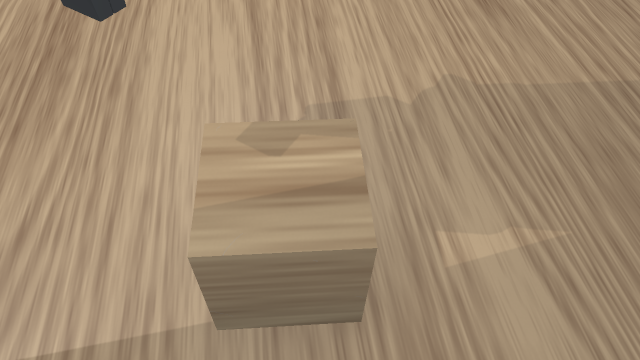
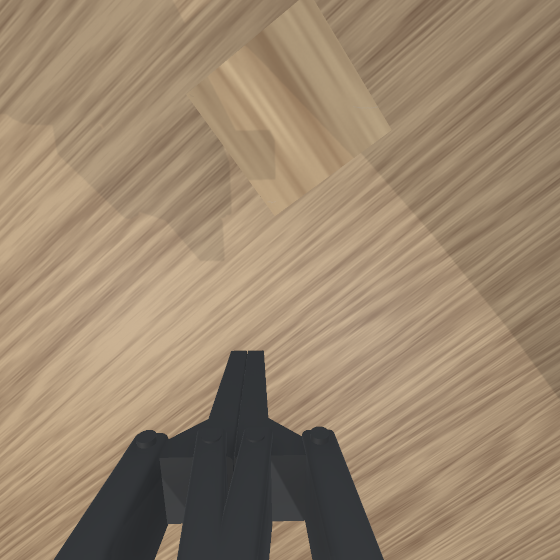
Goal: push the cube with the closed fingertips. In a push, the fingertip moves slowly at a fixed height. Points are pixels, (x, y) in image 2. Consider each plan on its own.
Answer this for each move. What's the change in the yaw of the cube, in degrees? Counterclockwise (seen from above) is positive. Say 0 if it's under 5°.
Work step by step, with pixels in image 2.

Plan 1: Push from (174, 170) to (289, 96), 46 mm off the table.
Center of mass: (287, 121)
Looking along the push, its line passes 5 mm left of the center of mass.
Pushing on the left turns it clockwise.
Answer: -35

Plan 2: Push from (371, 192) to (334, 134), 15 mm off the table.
Center of mass: (287, 121)
Looking along the push, its line passes 15 mm right of the center of mass.
Pushing on the right turns it counterclockwise.
Answer: 17
